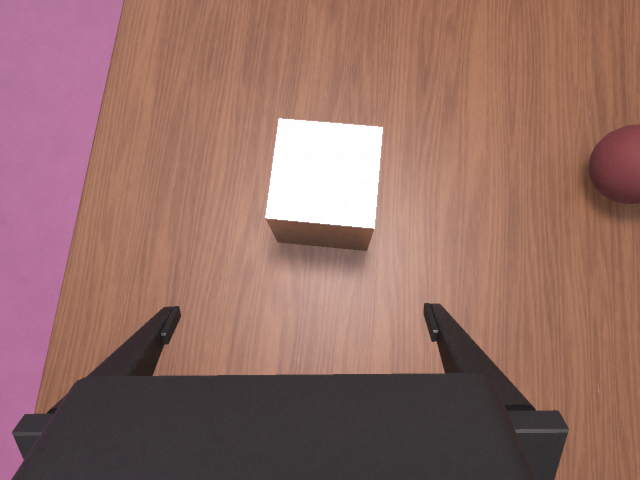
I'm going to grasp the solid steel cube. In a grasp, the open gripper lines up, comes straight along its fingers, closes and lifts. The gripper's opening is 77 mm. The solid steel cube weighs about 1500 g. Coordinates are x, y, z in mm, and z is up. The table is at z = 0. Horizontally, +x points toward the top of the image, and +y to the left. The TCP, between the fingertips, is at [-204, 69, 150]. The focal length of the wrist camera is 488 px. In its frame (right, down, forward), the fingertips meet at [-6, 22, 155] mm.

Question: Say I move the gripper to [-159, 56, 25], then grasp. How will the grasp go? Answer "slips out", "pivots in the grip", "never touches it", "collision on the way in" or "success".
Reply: never touches it
